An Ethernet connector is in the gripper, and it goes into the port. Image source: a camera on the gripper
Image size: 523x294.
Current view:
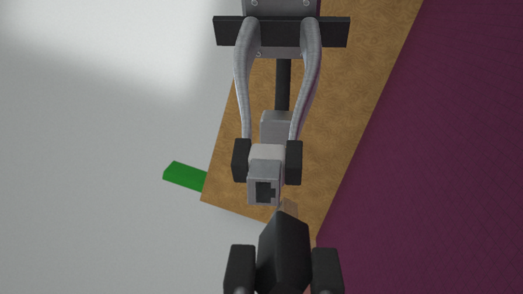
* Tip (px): [283, 209]
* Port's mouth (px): [263, 192]
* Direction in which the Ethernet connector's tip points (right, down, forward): [0.06, -0.39, 0.92]

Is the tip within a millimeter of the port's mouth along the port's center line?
No
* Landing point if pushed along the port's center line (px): [284, 193]
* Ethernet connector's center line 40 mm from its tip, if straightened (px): [277, 289]

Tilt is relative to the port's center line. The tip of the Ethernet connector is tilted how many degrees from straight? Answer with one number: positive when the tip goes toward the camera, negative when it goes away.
-7°

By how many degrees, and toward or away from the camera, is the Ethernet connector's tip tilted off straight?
7 degrees, away from the camera.

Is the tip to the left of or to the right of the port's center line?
Right

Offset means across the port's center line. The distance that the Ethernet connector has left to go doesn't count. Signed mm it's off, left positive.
-9.8 mm

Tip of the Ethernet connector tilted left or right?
Left

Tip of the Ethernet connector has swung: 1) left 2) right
1

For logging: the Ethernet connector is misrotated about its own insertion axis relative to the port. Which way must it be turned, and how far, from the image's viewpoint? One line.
counterclockwise 29 degrees

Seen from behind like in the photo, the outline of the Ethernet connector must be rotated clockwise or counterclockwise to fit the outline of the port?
counterclockwise

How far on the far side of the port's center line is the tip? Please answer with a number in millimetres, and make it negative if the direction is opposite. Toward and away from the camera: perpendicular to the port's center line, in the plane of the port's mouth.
-1.0

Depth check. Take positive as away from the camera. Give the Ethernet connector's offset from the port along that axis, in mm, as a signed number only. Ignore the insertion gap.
-1.0
